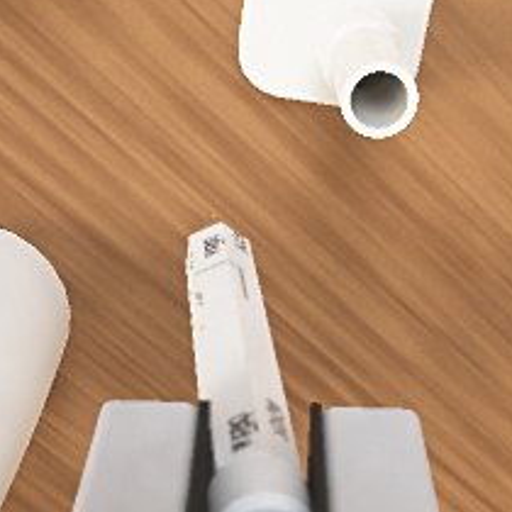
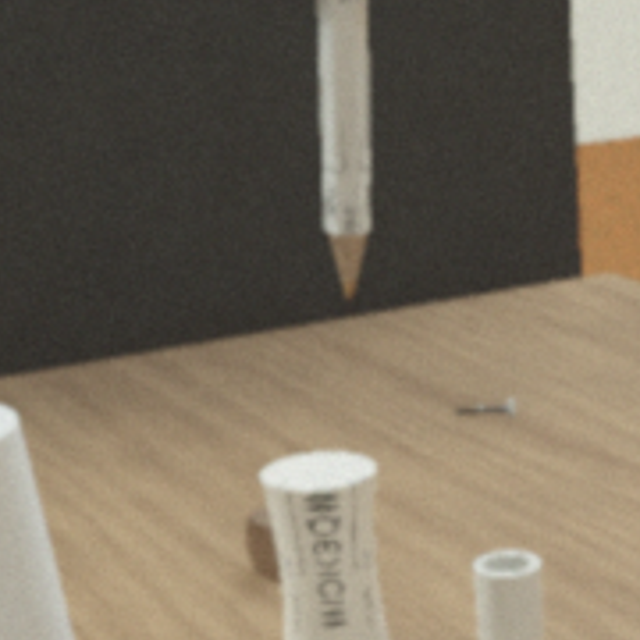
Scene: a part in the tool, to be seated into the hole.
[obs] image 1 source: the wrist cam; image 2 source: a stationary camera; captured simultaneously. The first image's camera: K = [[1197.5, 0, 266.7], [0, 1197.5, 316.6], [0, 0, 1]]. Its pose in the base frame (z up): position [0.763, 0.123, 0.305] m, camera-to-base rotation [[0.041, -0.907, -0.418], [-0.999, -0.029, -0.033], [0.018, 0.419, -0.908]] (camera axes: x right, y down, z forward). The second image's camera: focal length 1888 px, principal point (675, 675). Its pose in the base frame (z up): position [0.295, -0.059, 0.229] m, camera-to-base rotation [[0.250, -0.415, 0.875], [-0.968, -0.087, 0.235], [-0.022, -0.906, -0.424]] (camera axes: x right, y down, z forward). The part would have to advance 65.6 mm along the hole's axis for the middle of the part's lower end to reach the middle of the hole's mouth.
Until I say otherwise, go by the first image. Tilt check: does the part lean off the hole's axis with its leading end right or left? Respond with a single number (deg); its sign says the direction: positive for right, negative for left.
-5
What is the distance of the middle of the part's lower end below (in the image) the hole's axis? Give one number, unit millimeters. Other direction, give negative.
+1.8
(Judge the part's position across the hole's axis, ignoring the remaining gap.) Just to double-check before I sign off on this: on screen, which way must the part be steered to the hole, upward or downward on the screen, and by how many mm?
Upward, 1.8 mm
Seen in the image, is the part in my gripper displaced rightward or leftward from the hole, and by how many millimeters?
Leftward, 33.7 mm
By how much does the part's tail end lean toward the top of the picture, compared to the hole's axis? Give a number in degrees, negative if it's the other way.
-1
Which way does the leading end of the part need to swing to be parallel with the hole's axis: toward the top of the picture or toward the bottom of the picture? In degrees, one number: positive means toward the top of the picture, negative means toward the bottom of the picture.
-1
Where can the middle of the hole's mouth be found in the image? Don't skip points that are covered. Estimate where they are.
(379, 100)
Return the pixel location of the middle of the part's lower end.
(211, 216)
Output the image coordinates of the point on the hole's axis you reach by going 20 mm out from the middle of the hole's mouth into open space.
(389, 126)
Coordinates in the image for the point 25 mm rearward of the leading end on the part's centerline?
(221, 279)
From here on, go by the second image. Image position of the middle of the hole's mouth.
(507, 563)
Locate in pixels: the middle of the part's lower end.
(349, 296)
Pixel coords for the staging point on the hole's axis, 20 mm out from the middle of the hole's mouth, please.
(502, 486)
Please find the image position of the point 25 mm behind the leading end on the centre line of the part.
(346, 188)
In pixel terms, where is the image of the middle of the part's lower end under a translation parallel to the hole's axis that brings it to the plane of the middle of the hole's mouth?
(374, 558)
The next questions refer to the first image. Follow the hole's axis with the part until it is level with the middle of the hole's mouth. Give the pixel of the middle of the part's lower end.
(218, 109)
